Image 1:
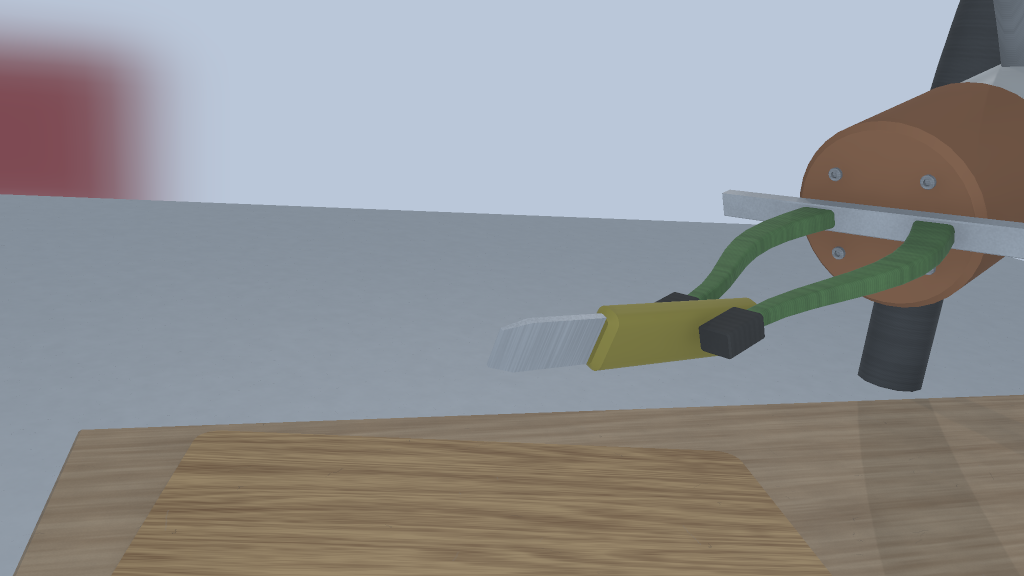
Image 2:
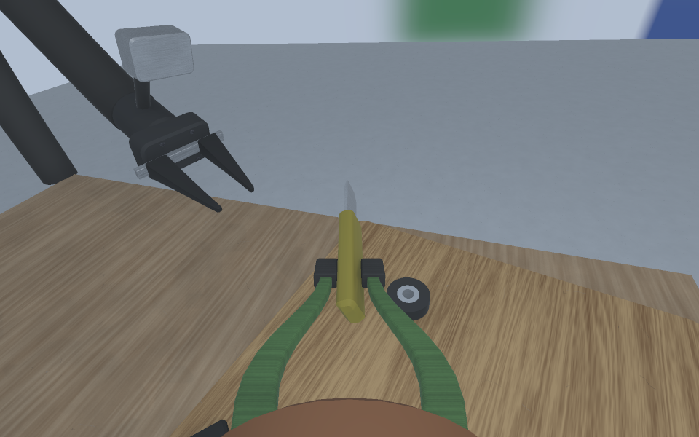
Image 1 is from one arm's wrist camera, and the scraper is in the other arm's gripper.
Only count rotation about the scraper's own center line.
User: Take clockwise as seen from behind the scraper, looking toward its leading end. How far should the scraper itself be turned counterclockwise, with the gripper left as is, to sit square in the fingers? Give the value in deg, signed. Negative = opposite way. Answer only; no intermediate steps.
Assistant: -22

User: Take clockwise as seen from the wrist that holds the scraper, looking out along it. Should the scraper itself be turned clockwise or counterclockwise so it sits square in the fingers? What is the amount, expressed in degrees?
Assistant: Clockwise, 22 degrees

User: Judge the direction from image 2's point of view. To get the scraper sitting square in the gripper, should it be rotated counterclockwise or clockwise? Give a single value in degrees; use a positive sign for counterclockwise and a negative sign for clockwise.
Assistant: -22

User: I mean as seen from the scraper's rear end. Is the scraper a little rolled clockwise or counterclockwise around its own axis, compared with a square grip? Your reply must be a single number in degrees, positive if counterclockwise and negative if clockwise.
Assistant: 22
